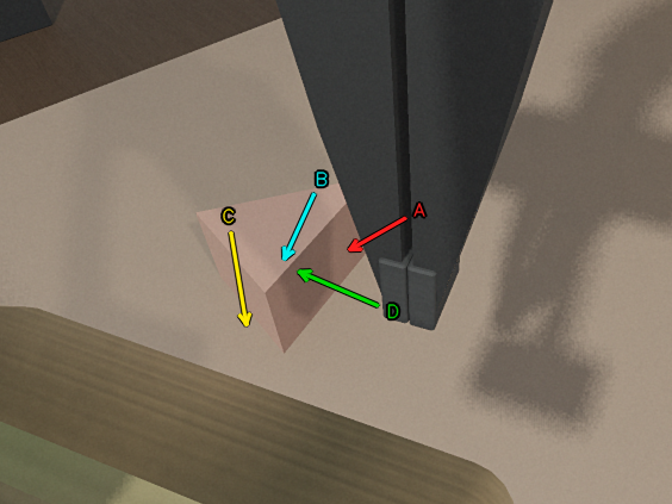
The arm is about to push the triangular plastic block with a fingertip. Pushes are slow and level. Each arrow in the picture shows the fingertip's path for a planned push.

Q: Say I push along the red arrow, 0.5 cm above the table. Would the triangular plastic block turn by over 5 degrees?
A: No
